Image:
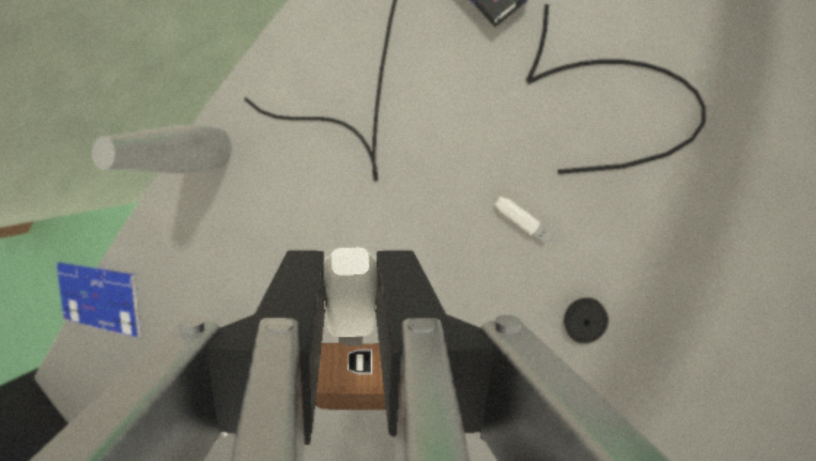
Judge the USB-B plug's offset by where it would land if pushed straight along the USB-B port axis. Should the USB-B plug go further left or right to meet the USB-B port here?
right
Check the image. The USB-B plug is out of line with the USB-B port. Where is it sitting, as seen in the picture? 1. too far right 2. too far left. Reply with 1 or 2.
2
